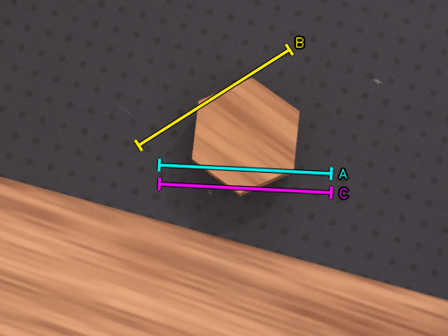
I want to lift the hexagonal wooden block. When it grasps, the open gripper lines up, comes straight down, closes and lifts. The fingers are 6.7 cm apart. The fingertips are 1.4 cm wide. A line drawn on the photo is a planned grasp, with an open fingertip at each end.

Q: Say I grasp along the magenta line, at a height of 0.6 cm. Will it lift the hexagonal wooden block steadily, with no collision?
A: No.
